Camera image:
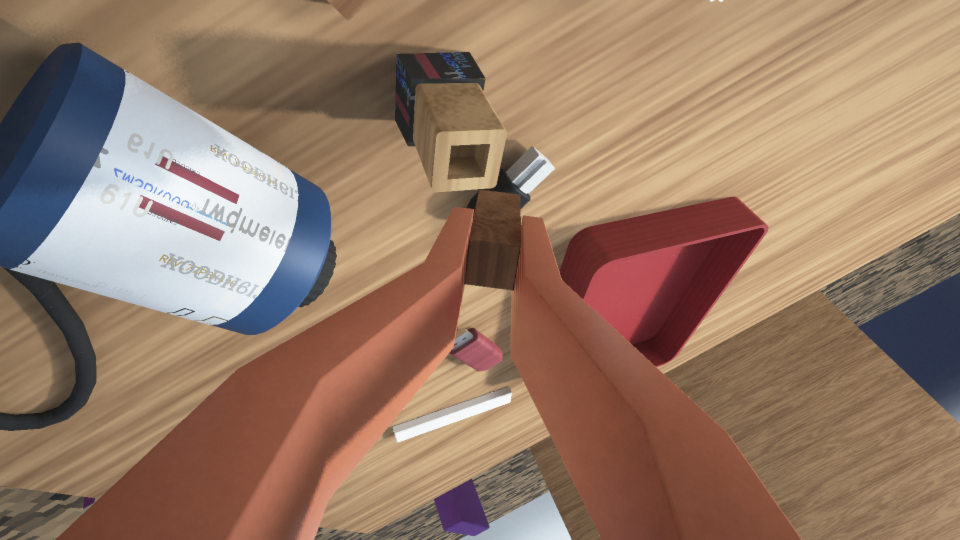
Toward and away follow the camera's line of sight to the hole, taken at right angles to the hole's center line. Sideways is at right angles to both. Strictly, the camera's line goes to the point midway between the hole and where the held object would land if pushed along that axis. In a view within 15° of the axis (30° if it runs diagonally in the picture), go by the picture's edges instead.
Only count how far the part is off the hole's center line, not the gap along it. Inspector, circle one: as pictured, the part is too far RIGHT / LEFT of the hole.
Right
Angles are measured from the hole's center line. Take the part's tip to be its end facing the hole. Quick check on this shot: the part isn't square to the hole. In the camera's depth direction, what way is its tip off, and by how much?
Away from the camera, 27°
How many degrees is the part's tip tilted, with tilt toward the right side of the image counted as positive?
11°
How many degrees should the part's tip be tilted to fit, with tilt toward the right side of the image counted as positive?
-11°
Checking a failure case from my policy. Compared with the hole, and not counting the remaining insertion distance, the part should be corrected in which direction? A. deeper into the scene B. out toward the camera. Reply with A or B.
B
